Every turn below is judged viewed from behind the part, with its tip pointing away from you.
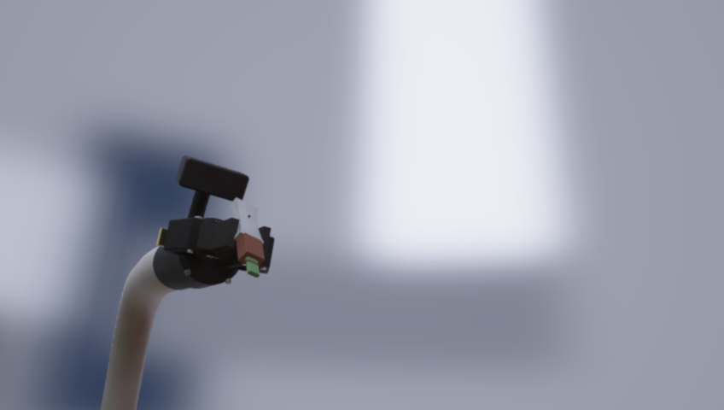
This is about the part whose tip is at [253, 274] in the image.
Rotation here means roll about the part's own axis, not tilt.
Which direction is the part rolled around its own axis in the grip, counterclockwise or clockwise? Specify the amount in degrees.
13.0 degrees counterclockwise
